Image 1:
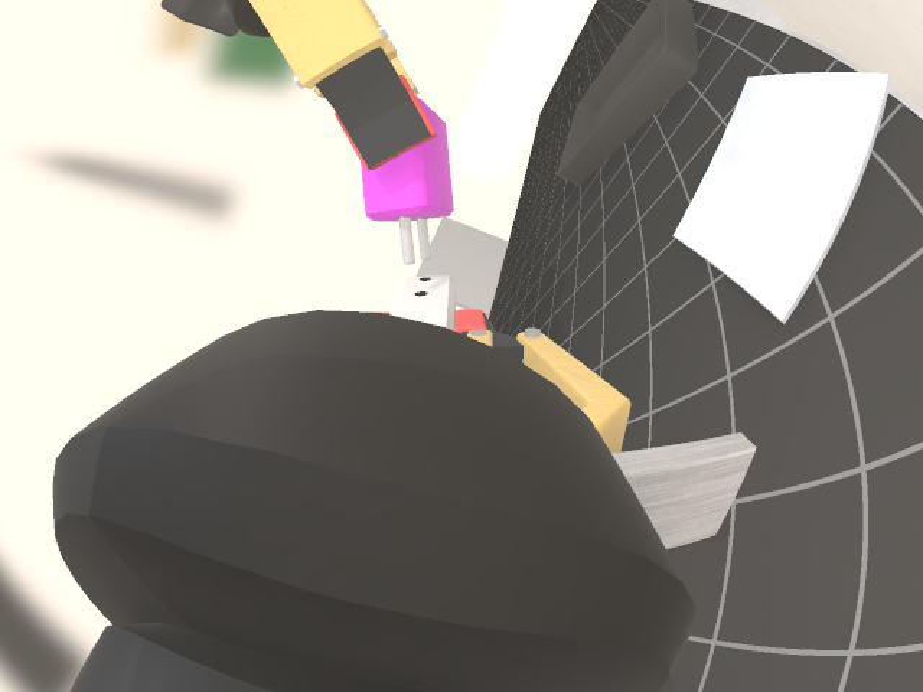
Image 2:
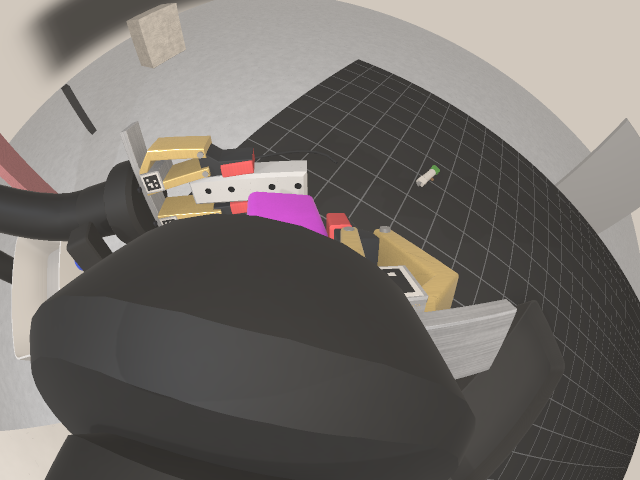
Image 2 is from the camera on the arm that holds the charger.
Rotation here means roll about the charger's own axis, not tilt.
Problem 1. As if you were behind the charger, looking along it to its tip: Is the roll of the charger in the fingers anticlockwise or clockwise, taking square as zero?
Clockwise
